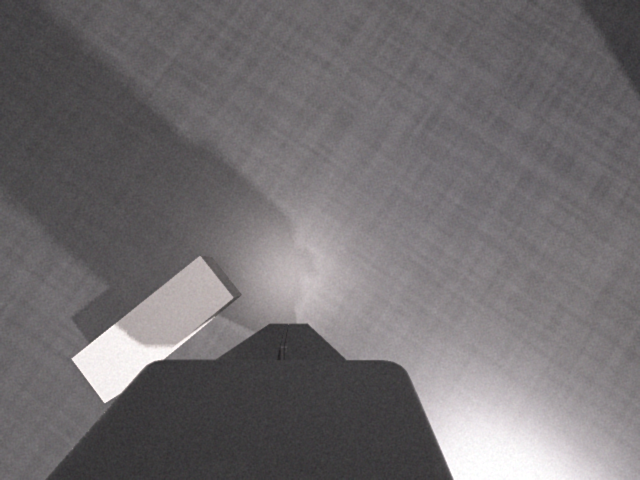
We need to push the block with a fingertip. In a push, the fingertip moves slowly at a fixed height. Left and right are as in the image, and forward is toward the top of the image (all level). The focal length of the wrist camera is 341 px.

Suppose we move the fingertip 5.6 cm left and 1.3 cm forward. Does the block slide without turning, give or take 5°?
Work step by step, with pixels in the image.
The push goes from [289, 336] to [173, 308].
In the image, it goes mostly left.
The center of mass is at [162, 324].
The push's line passes above the center of mass.
Pushing left, above the center of mass, turns it counterclockwise.
Answer: No
